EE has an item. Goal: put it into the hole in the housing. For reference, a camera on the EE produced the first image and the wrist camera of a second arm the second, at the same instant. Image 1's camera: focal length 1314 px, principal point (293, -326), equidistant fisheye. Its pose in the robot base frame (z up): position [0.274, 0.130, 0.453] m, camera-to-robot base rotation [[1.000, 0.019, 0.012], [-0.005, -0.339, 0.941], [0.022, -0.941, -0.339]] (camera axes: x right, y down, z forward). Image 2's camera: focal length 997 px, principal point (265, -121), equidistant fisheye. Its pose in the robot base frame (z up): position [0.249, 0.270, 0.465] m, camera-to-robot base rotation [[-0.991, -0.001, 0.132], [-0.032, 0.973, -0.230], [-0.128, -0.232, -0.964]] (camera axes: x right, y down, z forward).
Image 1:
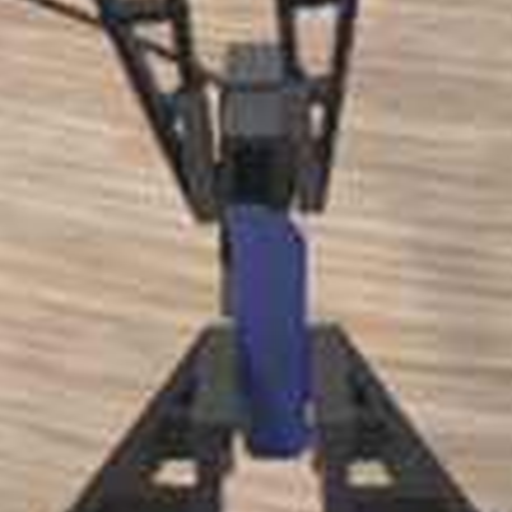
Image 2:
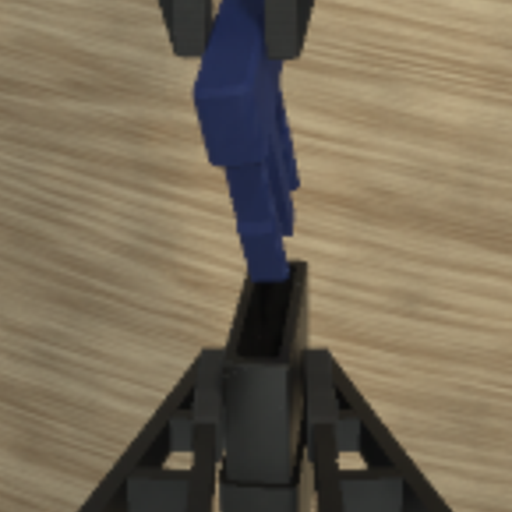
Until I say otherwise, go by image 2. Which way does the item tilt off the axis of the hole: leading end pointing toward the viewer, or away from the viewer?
Away
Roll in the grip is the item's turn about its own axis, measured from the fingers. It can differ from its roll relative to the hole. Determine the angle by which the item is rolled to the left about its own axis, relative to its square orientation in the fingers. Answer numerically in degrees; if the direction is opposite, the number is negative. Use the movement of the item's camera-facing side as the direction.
-0.8
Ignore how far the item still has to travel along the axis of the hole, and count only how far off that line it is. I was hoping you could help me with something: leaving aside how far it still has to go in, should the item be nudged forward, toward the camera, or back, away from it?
forward
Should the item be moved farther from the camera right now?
No
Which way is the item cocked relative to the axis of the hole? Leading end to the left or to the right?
Right
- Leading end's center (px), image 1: (243, 284)
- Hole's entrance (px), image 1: (253, 230)
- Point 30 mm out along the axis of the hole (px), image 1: (249, 300)
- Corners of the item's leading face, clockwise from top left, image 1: (224, 204), (261, 203), (263, 361), (226, 363)
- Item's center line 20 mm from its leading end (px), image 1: (258, 313)
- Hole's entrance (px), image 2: (268, 307)
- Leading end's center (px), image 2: (276, 228)
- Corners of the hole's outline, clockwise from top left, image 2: (259, 262), (297, 264), (278, 359), (234, 357)
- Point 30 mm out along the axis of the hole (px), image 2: (265, 162)
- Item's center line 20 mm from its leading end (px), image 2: (257, 139)
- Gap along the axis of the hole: 14.8 mm
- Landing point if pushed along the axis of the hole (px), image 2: (277, 296)
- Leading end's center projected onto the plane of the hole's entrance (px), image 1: (245, 251)
